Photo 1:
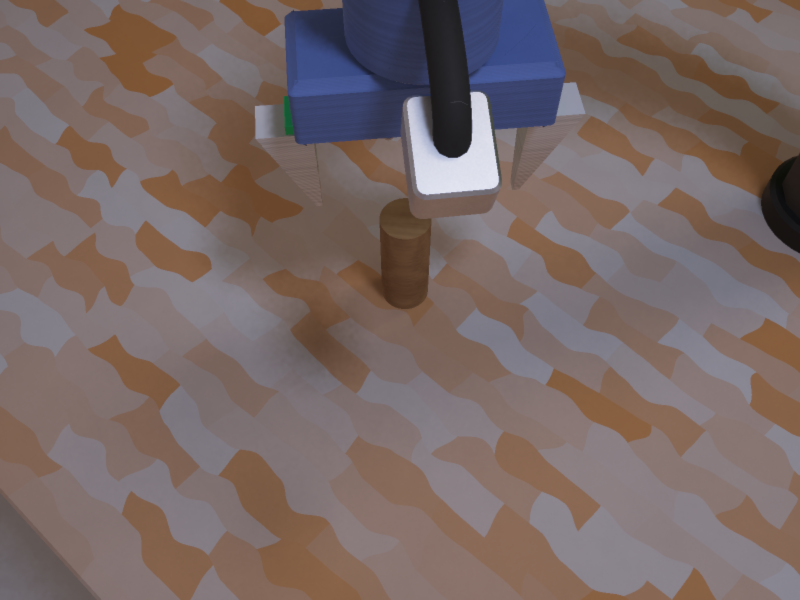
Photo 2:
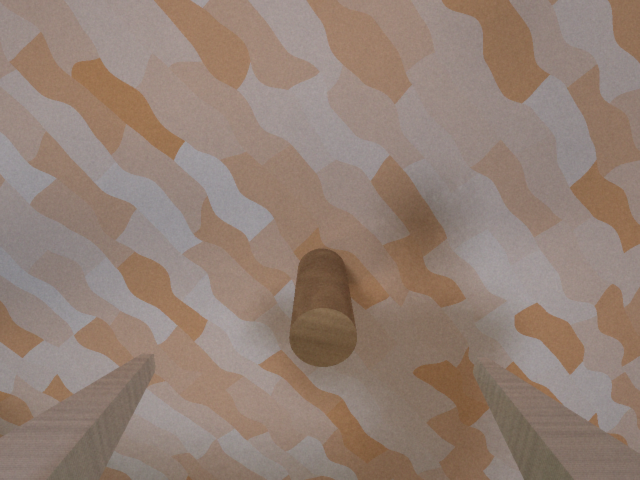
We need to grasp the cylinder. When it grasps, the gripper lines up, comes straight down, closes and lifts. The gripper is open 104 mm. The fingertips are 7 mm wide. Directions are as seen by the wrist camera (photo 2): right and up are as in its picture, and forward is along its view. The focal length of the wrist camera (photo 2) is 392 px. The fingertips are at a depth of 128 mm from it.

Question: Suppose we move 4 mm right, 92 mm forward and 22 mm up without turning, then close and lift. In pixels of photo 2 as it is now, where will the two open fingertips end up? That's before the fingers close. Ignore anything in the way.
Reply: [231, 271] and [416, 273]

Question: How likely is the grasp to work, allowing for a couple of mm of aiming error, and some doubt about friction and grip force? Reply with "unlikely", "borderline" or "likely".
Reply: borderline

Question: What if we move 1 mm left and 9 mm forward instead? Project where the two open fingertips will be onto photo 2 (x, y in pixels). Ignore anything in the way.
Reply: [163, 353] and [462, 356]

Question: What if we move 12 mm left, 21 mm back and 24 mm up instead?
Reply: [79, 297] and [461, 302]

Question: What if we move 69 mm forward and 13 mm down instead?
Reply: [213, 343] and [420, 346]

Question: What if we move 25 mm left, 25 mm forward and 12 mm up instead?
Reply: [116, 310] and [384, 313]
